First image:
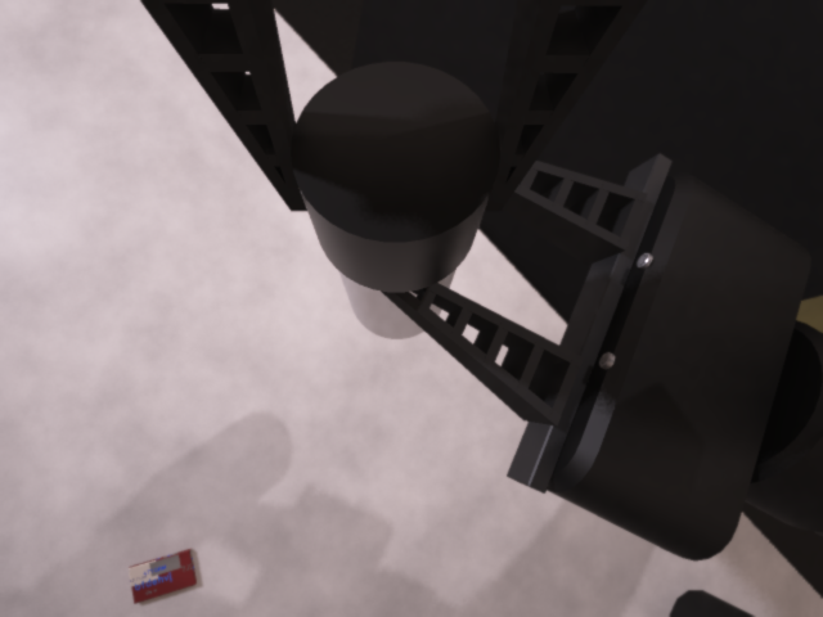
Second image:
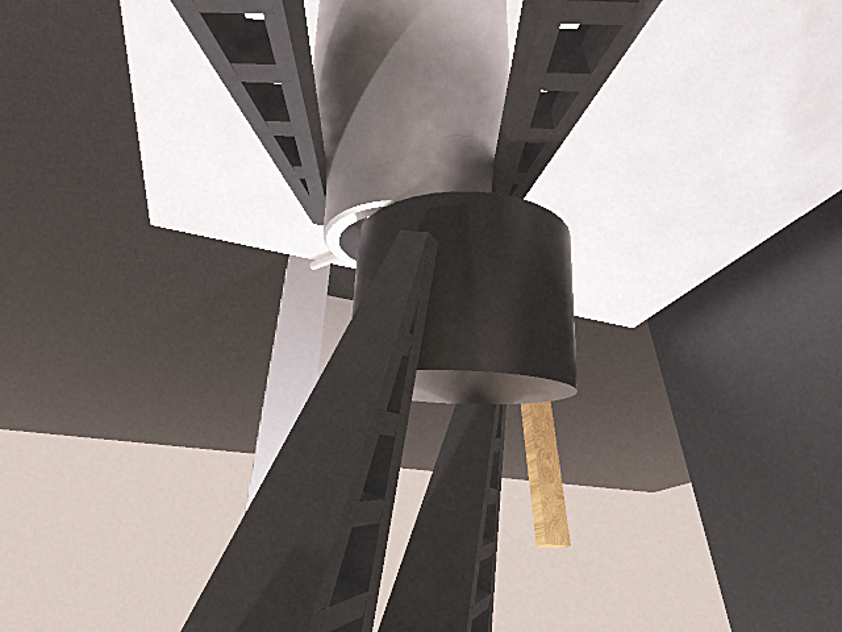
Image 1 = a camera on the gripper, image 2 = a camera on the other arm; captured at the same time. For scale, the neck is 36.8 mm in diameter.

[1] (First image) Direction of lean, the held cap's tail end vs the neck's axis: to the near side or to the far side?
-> Far side
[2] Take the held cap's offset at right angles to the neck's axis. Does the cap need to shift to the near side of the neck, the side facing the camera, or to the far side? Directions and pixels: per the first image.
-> far
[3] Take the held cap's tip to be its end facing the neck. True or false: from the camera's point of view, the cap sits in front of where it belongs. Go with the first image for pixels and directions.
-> True
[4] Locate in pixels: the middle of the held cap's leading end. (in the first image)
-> (396, 216)
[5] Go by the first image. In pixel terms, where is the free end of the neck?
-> (397, 177)
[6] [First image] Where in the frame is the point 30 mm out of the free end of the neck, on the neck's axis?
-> (397, 105)
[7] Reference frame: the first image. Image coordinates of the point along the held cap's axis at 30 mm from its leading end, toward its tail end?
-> (395, 148)
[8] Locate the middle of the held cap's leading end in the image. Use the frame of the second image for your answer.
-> (462, 244)
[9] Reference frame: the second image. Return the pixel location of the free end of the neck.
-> (408, 246)
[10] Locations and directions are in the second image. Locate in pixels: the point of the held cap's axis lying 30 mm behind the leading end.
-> (459, 387)
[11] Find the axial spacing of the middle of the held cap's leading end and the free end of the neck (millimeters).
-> 1.8 mm
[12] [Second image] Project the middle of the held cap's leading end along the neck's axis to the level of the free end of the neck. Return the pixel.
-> (462, 236)
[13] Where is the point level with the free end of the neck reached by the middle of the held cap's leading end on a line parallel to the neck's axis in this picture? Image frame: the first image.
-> (396, 219)
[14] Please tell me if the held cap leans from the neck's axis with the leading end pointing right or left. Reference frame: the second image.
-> Right
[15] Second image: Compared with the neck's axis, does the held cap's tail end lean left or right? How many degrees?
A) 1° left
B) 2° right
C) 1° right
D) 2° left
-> D
